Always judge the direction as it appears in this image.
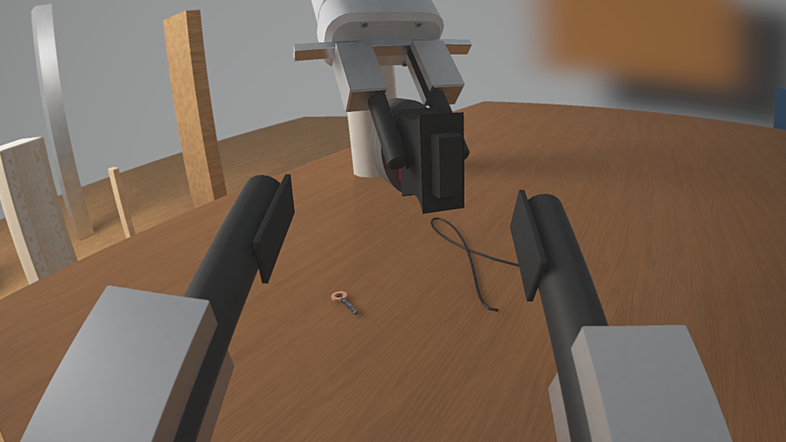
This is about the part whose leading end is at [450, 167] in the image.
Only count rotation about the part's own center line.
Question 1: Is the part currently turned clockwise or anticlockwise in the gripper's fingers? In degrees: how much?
0°
